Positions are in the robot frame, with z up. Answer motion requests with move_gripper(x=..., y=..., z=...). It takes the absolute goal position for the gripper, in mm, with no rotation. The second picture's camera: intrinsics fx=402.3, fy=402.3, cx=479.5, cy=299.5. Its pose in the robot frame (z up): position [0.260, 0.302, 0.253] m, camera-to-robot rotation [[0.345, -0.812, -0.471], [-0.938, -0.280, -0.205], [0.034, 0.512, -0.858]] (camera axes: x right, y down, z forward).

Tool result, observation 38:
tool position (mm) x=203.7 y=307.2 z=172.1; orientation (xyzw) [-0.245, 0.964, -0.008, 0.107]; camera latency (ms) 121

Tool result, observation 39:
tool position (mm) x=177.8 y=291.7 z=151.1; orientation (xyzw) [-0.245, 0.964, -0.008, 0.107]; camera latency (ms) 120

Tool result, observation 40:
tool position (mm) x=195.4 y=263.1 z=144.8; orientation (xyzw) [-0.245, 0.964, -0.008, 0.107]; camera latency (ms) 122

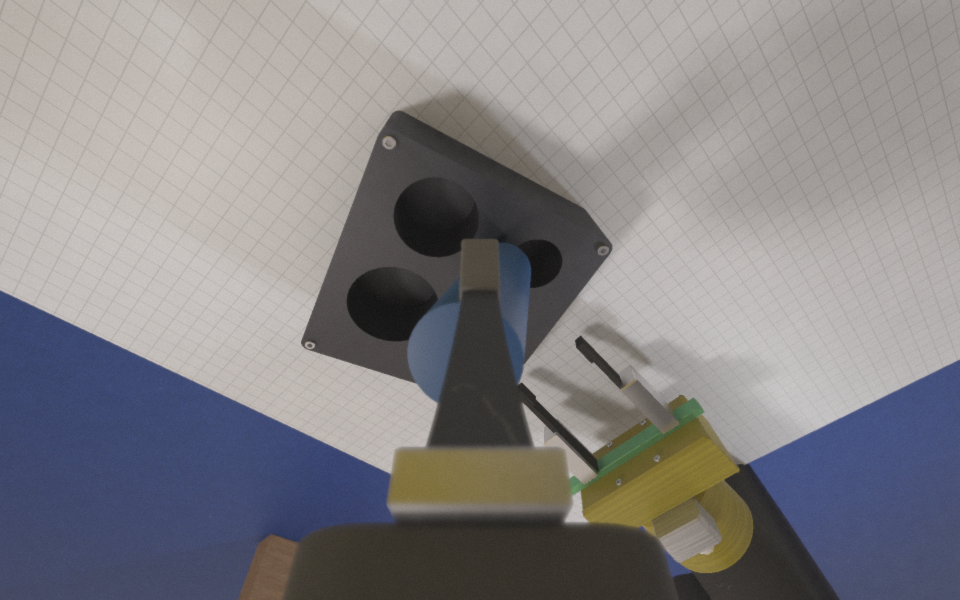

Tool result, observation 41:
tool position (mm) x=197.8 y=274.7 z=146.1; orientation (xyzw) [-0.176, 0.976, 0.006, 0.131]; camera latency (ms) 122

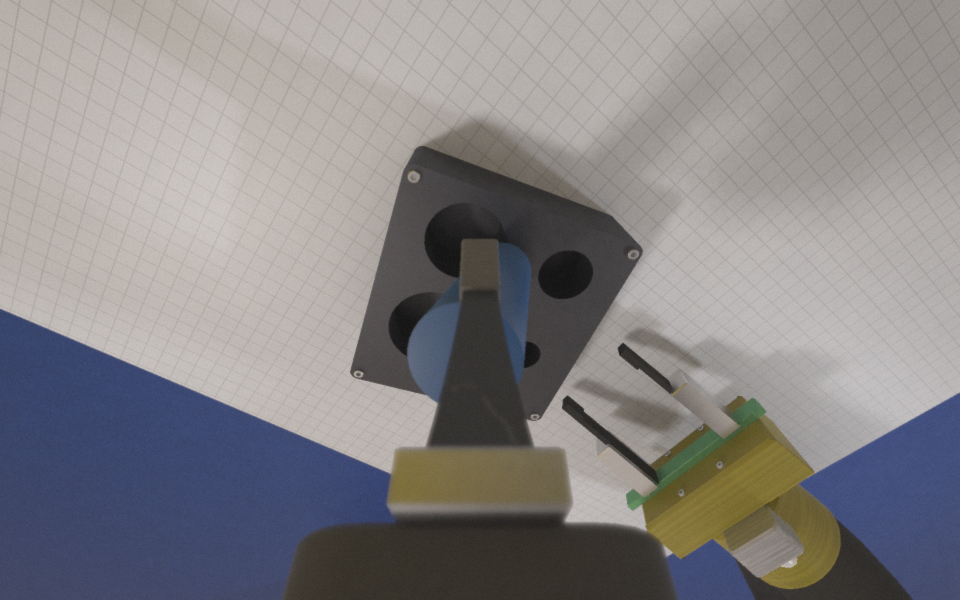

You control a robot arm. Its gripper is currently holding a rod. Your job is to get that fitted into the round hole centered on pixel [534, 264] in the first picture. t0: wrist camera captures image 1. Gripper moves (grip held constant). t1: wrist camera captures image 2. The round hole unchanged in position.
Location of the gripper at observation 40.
x=195.4 y=263.1 z=144.8
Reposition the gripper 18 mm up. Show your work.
Now at x=197.8 y=274.7 z=146.1
Move by x=0.0 y=0.0 z=18.0
x: 197.8 + 0.0 = 197.8
y: 274.7 + 0.0 = 274.7
z: 146.1 + 18.0 = 164.1
Answer: move_gripper(x=197.8, y=274.7, z=164.1)
